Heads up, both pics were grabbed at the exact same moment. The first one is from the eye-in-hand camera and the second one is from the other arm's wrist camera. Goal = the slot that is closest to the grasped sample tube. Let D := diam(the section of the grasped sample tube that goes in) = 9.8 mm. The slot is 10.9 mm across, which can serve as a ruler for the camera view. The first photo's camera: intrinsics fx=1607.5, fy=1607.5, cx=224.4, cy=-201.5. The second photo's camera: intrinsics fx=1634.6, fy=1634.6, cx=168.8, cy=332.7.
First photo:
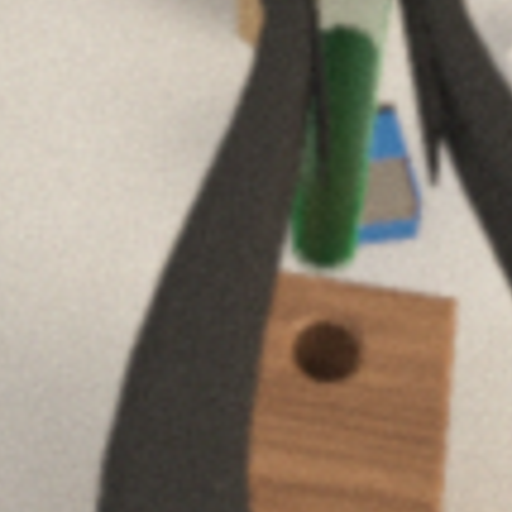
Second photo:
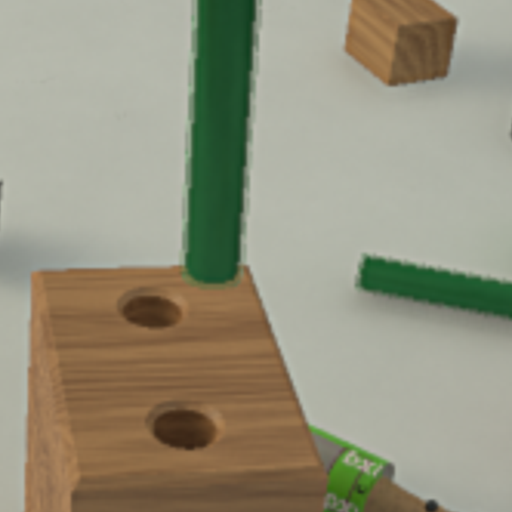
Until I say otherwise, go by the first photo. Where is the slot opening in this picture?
(326, 347)
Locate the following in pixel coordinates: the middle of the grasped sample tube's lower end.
(323, 247)
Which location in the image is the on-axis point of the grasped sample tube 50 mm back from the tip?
(342, 71)
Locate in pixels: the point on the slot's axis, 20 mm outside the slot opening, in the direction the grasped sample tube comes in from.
(332, 279)
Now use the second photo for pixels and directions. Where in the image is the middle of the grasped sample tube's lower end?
(211, 278)
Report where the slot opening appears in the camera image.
(185, 424)
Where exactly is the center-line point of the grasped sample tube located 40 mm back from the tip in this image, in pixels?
(225, 27)
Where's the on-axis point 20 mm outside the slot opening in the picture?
(195, 324)
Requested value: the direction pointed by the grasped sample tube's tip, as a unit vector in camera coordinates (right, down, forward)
[-0.04, 0.89, 0.46]
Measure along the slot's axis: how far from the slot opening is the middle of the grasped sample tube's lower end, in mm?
29 mm
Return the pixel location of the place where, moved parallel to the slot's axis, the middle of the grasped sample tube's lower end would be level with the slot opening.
(196, 422)
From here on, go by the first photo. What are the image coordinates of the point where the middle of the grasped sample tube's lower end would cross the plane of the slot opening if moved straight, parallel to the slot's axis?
(314, 347)
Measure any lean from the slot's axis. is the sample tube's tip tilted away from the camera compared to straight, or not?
yes
